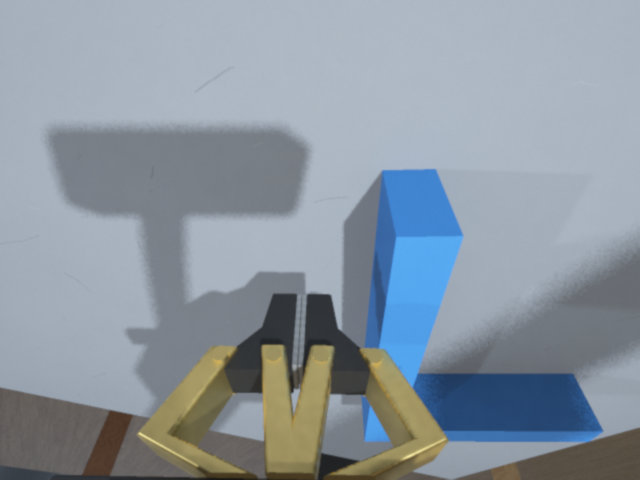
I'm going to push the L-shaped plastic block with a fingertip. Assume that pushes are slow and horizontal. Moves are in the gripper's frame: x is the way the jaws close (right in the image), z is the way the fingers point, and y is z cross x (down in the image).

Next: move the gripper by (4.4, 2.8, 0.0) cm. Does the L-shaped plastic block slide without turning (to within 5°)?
No.

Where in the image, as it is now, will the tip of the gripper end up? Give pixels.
(414, 350)

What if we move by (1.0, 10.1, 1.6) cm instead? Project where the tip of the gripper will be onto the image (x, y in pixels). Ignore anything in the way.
(326, 388)

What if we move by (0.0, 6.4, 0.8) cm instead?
(307, 370)

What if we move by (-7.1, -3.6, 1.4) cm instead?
(73, 197)
